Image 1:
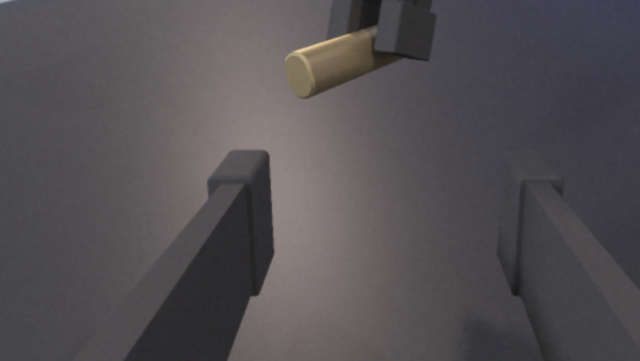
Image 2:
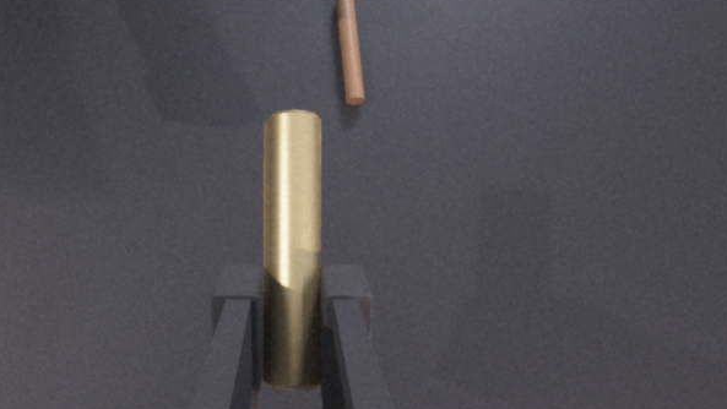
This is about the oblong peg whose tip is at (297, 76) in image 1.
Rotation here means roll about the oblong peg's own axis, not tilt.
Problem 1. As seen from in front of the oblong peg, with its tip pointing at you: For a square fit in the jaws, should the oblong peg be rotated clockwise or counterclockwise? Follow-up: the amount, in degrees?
16.9 deg clockwise
